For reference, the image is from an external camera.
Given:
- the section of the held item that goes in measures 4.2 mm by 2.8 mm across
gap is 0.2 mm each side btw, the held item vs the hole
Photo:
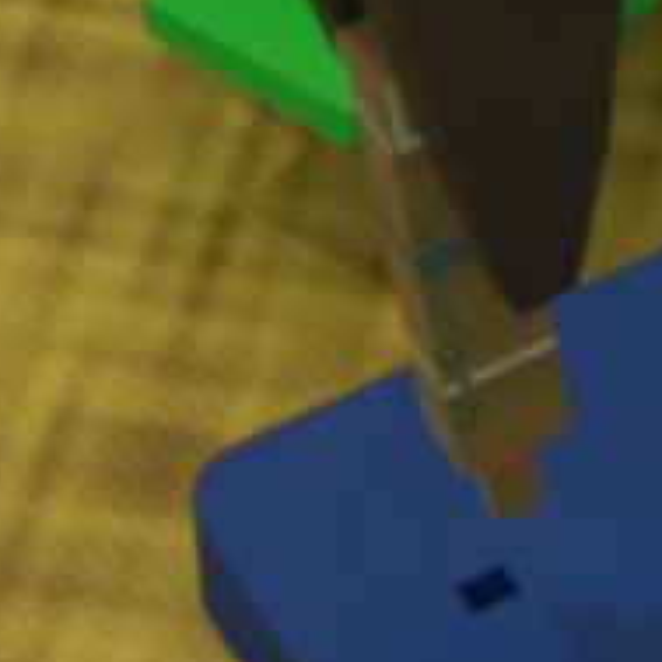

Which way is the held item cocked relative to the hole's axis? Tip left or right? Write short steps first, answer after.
Tip at (513, 502)
30 mm back along its center line: (462, 254)
If it were straight, that would be at (512, 251)
The difference has a component of 50.1 px left
At about 13.45 px/mm, that's 50.1 / 13.45 = 3.7 mm
Its top leans asin(3.7 / 30) = 7° that way, so its tip points right
Answer: Right
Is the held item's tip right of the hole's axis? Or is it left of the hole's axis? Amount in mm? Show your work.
Tip at (513, 502), hole at (488, 588)
Gap along the axis ≈ 10.2 mm
Pushed straight in, it lands at (513, 578)
Its miss has a component of 25.1 px right
Scale that way ≈ 12.15 px/mm
Offset = 25.1 / 12.15 = 2.1 mm
Answer: 2.1 mm right
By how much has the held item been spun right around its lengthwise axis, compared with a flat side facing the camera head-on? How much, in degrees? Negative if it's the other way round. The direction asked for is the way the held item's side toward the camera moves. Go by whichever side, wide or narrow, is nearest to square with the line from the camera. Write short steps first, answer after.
Across its tip, its midline runs from (490, 513) to (536, 490)
Square to the camera, that would run from (487, 507) to (539, 496)
So it's rolled about 18° right
Answer: 18
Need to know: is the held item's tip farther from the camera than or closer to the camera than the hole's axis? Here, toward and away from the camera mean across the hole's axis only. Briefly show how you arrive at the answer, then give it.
Tip at (513, 502), hole at (488, 588)
Gap along the axis ≈ 10.2 mm
Pushed straight in, it lands at (513, 578)
Its miss has a component of 9.2 px farther from the camera
Scale that way ≈ 9.68 px/mm
Offset = 9.2 / 9.68 = 1.0 mm
Answer: Farther
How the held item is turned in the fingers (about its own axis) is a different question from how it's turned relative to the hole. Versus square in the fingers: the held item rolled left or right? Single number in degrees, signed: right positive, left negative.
-4
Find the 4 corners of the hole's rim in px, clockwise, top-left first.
(454, 586), (503, 563), (523, 590), (474, 613)
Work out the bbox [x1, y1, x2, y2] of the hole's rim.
[454, 563, 523, 613]
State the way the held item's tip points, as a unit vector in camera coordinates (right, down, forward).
[0.16, 0.55, 0.82]
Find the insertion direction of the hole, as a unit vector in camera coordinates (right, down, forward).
[0.04, 0.56, 0.83]
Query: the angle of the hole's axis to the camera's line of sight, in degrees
37
